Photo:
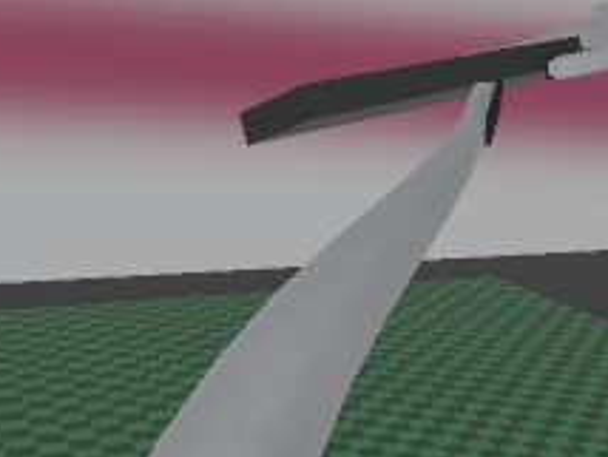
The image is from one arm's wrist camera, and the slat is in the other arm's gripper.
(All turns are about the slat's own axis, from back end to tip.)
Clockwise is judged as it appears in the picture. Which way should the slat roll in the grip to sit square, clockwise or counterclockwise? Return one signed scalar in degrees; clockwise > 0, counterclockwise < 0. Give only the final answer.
17
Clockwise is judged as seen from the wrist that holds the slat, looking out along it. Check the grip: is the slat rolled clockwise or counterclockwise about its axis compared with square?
clockwise
